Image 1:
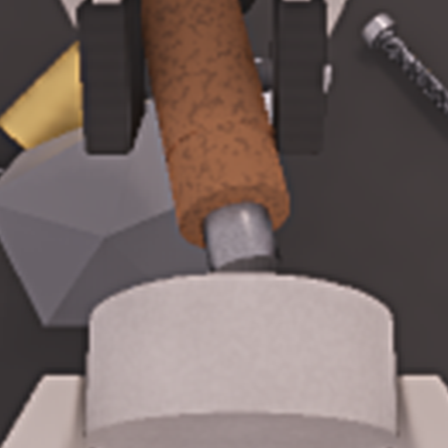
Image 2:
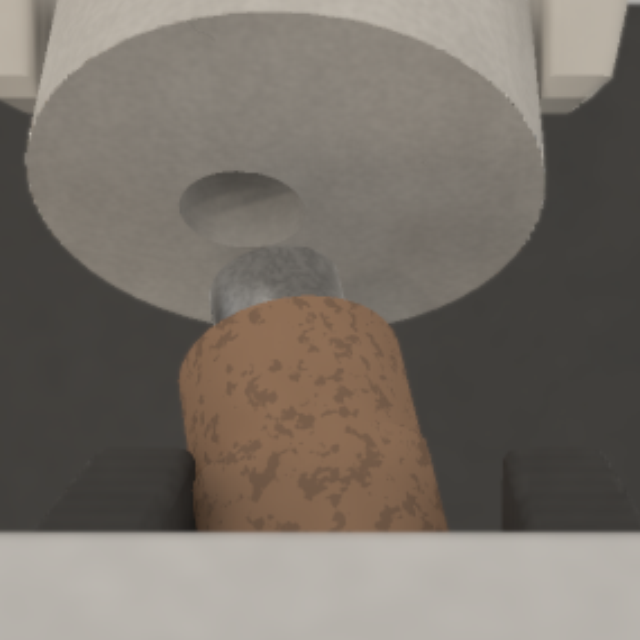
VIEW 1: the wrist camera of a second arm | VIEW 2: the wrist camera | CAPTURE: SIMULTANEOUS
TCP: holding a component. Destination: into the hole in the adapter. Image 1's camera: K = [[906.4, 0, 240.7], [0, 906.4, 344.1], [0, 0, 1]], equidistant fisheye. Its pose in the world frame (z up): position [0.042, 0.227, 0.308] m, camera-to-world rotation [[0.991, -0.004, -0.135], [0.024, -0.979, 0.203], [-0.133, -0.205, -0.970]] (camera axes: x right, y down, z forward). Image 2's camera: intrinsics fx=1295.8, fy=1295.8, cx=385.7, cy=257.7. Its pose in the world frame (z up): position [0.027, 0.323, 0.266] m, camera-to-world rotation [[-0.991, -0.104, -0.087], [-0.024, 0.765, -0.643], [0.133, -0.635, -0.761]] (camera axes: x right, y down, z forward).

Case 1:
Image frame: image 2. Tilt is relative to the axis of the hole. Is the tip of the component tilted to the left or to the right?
The tip is tilted to the left.
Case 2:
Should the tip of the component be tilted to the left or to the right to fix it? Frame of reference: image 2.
The tip should be tilted to the right.
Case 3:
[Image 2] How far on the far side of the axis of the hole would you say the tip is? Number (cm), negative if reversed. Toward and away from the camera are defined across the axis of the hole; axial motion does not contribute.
-0.22
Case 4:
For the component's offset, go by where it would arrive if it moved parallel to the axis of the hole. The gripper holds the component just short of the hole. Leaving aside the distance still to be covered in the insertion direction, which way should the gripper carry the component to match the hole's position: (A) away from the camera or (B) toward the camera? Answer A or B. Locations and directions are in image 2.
A
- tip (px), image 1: (246, 270)
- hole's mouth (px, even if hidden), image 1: (268, 331)
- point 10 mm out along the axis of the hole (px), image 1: (268, 262)
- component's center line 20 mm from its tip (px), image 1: (218, 145)
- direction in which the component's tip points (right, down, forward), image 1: [0.20, 0.93, -0.30]
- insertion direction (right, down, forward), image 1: [0.00, 0.96, -0.29]
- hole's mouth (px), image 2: (242, 210)
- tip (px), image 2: (273, 282)
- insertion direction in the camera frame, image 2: [0.00, -0.82, 0.58]
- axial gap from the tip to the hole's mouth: 0.81 cm
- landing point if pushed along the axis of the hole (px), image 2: (278, 196)
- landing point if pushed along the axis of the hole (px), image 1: (246, 326)
